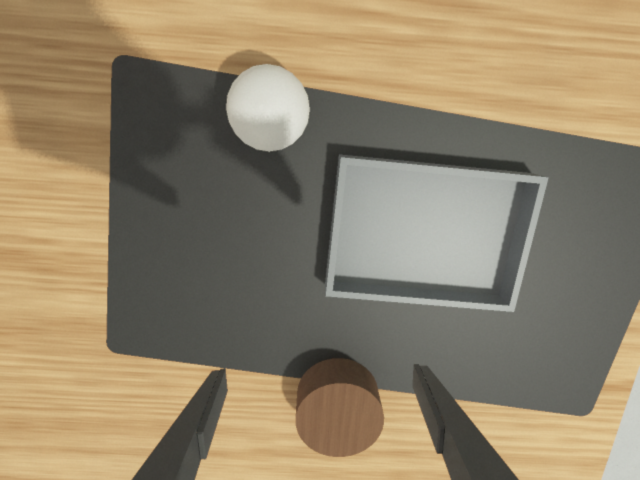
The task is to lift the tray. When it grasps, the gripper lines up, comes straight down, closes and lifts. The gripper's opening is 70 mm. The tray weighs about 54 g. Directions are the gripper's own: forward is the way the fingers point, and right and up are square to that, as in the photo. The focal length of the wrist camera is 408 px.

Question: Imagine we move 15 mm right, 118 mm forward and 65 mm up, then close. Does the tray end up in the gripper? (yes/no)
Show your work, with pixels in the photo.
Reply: Open fingertips: [282, 168] and [397, 165]
Their height above the table: 10 mm
Way in: a finger hits the tray at [403, 170].
Answer: no

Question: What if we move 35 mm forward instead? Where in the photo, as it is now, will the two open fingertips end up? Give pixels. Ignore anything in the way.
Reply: [243, 332] and [395, 329]

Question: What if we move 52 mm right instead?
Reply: [365, 375] and [549, 371]

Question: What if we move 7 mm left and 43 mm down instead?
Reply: [217, 470] and [389, 466]

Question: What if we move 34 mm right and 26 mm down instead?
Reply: [318, 433] and [494, 429]
